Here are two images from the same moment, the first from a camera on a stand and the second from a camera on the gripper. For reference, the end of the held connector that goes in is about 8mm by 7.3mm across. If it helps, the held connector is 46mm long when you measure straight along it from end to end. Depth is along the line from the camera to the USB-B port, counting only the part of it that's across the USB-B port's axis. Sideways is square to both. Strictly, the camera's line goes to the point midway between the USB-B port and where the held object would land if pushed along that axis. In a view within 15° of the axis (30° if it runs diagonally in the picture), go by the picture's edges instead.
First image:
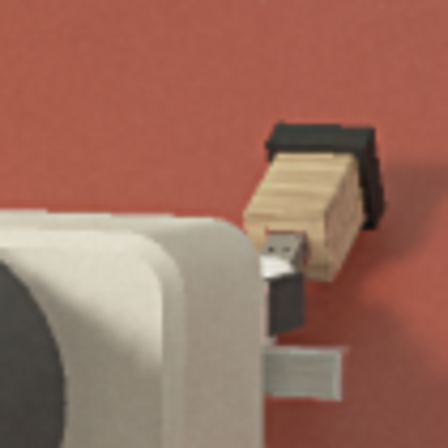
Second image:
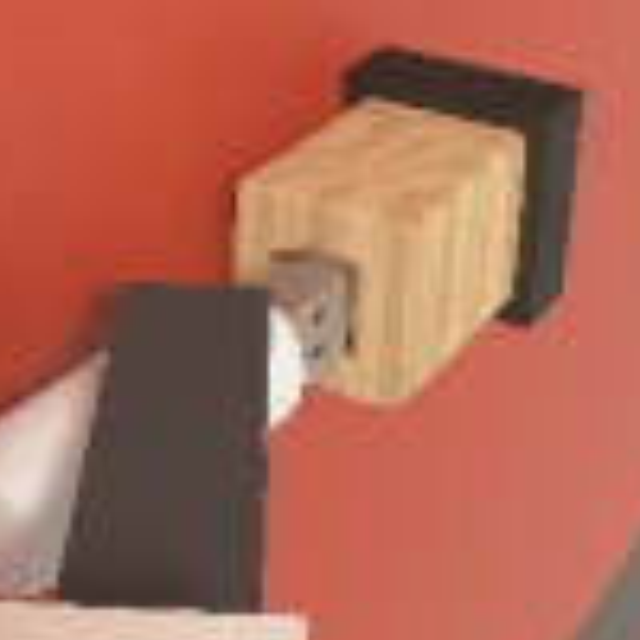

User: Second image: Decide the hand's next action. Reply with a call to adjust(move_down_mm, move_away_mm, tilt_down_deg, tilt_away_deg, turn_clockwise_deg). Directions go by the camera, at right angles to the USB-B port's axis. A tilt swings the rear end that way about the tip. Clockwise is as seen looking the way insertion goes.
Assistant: adjust(0.0, -0.1, 1, -1, 1)

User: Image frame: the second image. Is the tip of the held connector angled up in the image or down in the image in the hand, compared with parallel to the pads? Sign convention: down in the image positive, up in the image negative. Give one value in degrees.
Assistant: 0
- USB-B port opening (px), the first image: (289, 247)
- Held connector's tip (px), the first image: (288, 247)
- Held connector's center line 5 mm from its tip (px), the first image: (282, 260)
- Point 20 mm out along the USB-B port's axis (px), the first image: (262, 297)
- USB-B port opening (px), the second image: (316, 297)
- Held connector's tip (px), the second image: (314, 299)
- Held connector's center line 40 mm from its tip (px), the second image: (34, 501)
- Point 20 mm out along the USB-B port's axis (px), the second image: (196, 392)
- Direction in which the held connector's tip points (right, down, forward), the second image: [0.53, -0.20, 0.83]
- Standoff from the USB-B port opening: 0 mm
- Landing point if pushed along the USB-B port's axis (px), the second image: (316, 298)
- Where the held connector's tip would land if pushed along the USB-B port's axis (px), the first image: (289, 247)
